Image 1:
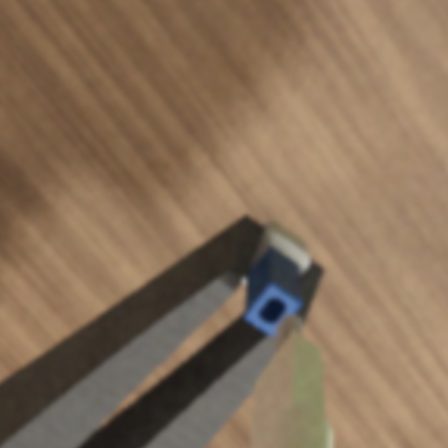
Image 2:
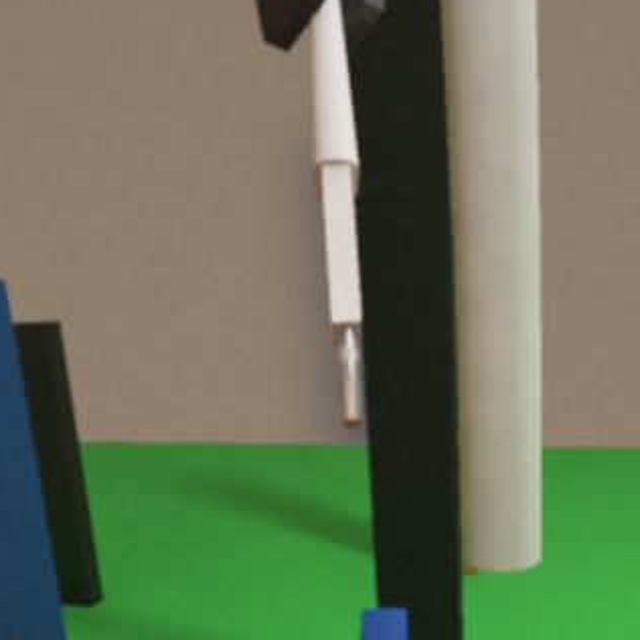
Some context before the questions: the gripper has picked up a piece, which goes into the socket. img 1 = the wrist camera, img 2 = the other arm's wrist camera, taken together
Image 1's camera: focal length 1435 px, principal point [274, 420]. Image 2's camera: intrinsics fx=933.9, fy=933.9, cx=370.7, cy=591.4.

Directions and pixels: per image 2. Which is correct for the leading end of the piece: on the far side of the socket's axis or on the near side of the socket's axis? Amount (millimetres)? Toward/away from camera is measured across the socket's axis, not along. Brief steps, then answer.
Image 2: tip at [352, 423], socket at [383, 610]
Image 1: tip at [288, 327], socket at [272, 310]
Let g be the gap along the axis, d the offset away from image 2's camera, and s the offset to the right in image 2
s ≈ -4.4 mm
In image 2 it looks 27.4 mm out along the axis: 1.0 g - 0.09 d = 27.4
In image 1 it looks 2.2 mm out along the axis: 0.41 g - 0.74 d + 0.53 s = 2.2
Solving: g = 28.3 mm, d = 9.5 mm
So: 9.5 mm to the far side

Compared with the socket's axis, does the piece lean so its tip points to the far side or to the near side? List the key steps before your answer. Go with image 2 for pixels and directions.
Tip at [352, 423]
50 mm back along its center line: [331, 121]
If it were straight, that would be at [353, 105]
The difference has a component of 14.5 px to the far side
At about 4.03 px/mm, that's 14.5 / 4.03 = 3.6 mm
Its tail end leans asin(3.6 / 50) = 4° that way, so its tip points to the near side
So: Near side

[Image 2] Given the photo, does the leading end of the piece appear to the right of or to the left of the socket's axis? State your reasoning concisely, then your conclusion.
Tip at [352, 423], socket at [383, 610]
Gap along the axis ≈ 28.4 mm
Pushed straight in, it lands at [351, 616]
Its miss has a component of 31.7 px left
Scale that way ≈ 7.24 px/mm
Offset = 31.7 / 7.24 = 4.4 mm
So: Left
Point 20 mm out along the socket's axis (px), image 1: [272, 370]
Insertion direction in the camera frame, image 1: [0.00, -0.48, 0.88]
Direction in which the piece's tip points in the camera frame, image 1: [0.01, -0.39, 0.92]
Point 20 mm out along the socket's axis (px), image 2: [383, 463]
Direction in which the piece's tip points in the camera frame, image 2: [0.07, 0.98, -0.18]
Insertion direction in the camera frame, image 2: [0.00, 0.99, -0.11]
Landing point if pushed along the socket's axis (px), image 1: [287, 245]

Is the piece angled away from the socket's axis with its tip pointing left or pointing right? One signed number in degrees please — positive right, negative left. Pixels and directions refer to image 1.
1

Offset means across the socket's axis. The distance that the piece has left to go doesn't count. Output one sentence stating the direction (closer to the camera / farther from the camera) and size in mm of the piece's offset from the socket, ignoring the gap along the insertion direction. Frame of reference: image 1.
The piece is 10.4 mm closer to the camera.

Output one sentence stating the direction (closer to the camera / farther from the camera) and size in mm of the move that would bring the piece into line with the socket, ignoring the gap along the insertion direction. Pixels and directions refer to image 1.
Move it 10.4 mm farther from the camera.
